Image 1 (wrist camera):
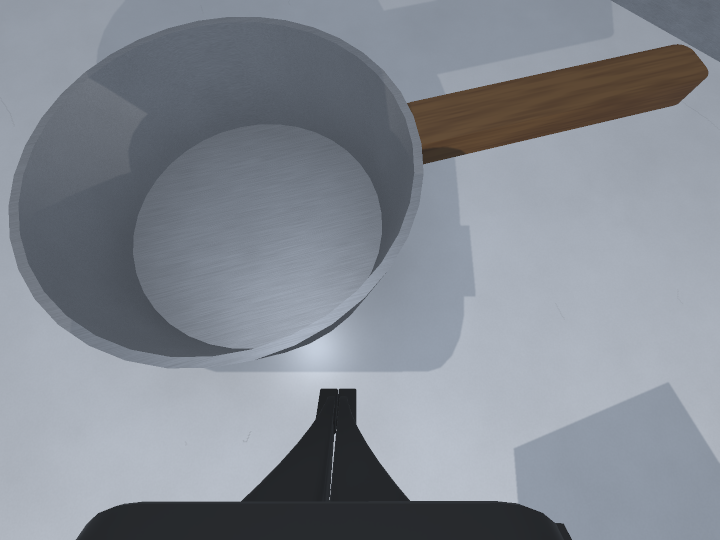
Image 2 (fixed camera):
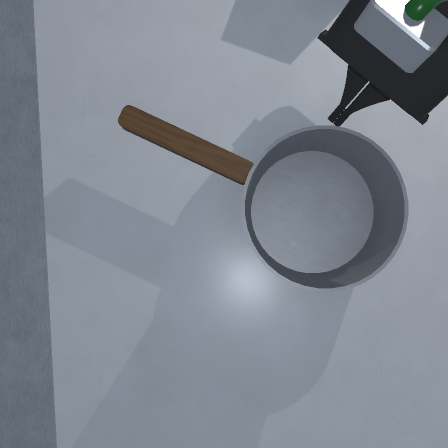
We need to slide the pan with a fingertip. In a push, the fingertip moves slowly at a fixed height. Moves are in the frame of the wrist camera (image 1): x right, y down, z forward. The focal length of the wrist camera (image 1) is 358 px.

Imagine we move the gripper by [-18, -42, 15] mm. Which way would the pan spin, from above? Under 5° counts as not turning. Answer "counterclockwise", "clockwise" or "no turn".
no turn

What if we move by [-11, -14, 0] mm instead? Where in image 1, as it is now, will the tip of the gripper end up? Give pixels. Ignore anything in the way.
[311, 361]

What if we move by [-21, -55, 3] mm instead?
[291, 266]

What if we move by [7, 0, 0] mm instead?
[354, 394]
